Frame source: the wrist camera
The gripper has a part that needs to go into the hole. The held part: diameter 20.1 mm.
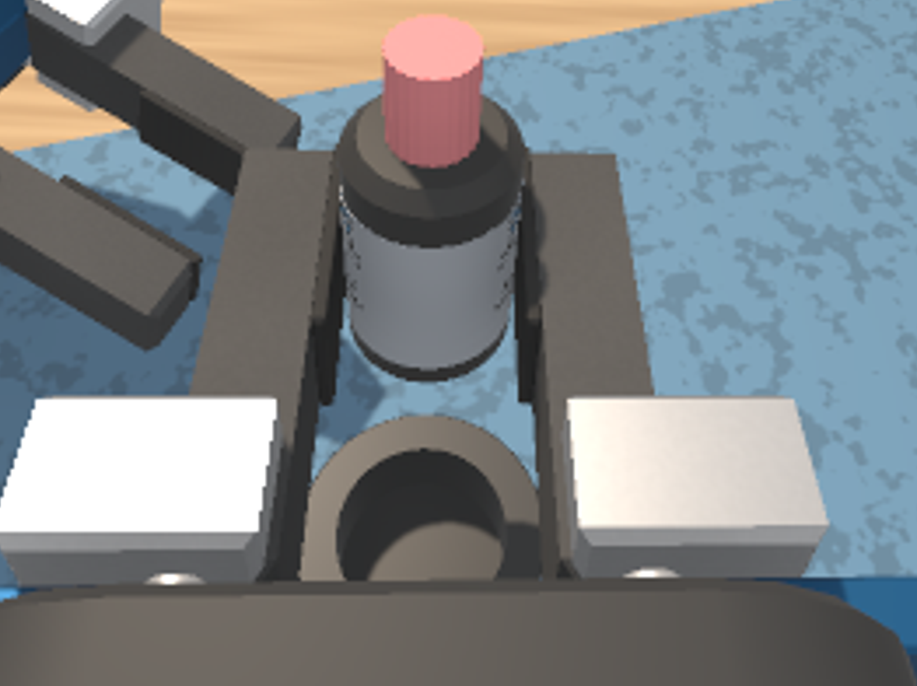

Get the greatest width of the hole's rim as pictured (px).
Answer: 177 px
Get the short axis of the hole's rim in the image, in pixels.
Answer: 168 px
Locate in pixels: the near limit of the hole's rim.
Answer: (423, 624)
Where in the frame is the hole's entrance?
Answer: (421, 531)
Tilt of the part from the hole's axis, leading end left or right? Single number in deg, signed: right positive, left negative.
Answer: -1.1
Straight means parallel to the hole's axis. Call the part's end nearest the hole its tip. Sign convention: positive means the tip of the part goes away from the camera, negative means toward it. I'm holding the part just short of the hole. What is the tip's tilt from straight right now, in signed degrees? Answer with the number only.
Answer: -2.6
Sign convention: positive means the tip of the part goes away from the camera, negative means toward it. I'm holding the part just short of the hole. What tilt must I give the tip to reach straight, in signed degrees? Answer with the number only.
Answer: 2.6
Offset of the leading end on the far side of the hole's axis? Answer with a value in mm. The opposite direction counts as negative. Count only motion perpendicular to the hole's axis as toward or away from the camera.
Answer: 11.4
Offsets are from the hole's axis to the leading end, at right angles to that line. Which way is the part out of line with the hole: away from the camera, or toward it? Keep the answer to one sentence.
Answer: It is out of line away from the camera.
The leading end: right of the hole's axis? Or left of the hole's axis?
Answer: Right
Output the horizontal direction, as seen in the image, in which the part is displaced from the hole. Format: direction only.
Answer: right
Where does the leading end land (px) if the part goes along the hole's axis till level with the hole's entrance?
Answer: (431, 452)
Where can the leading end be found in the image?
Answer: (429, 320)
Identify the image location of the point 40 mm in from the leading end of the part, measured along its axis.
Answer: (432, 88)
